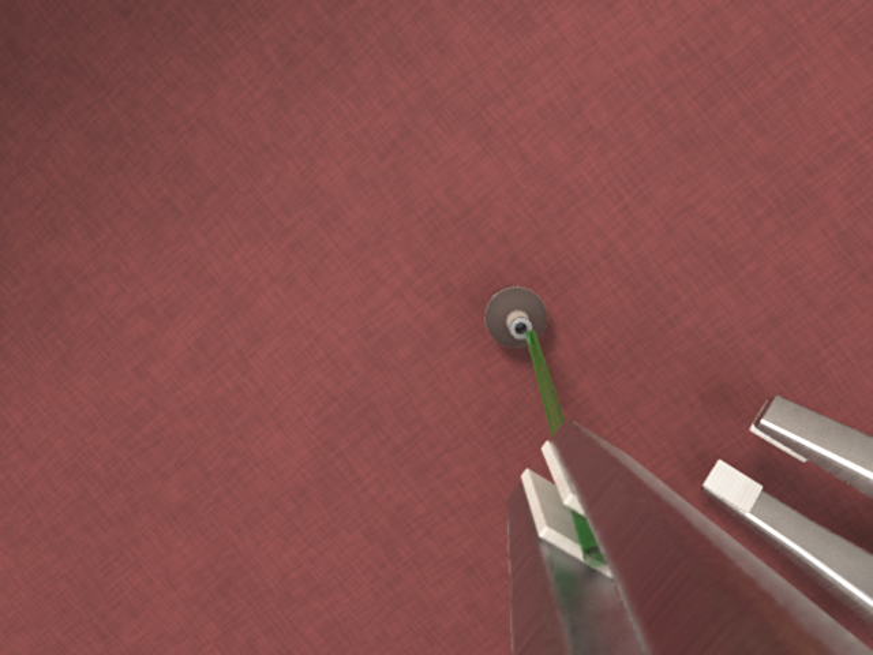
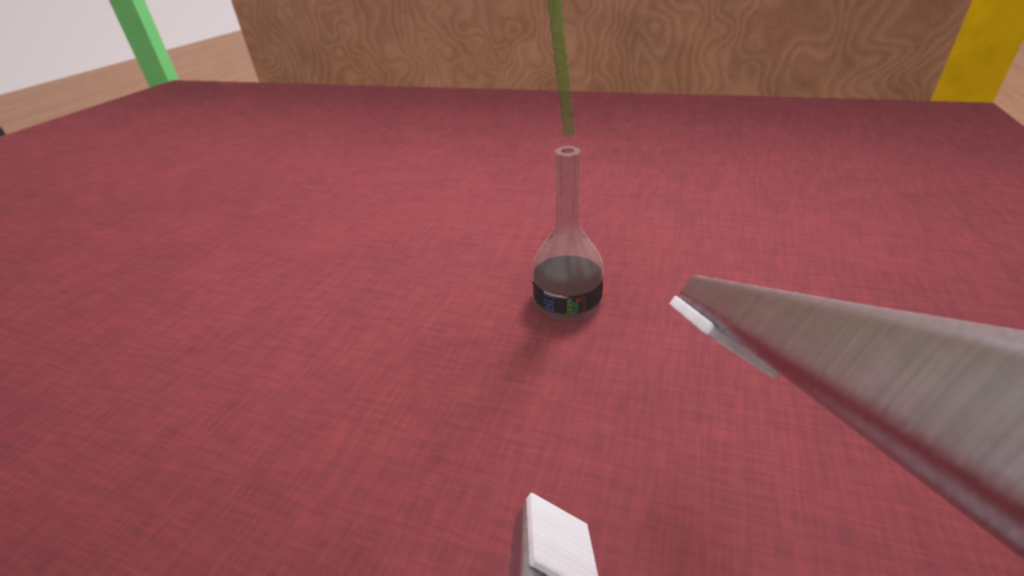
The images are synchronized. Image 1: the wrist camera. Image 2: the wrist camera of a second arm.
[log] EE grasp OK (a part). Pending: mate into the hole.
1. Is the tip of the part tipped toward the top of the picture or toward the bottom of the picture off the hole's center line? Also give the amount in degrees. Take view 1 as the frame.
8.2 degrees up
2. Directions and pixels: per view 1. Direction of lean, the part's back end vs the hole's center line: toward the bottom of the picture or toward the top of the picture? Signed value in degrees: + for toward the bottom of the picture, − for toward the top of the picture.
8.2
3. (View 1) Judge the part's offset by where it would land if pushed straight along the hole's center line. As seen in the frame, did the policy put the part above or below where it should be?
Below
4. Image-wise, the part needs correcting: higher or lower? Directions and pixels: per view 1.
Higher
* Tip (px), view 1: (531, 335)
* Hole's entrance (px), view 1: (521, 328)
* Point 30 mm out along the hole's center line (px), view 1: (524, 336)
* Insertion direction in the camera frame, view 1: [0.10, -0.10, 0.99]
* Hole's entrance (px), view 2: (567, 150)
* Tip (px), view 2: (569, 134)
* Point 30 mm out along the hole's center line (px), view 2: (567, 71)
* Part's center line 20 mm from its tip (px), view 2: (563, 82)
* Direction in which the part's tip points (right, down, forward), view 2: [0.18, 0.74, 0.65]
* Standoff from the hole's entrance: 8 mm
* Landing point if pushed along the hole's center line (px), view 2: (569, 154)
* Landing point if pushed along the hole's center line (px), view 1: (529, 333)
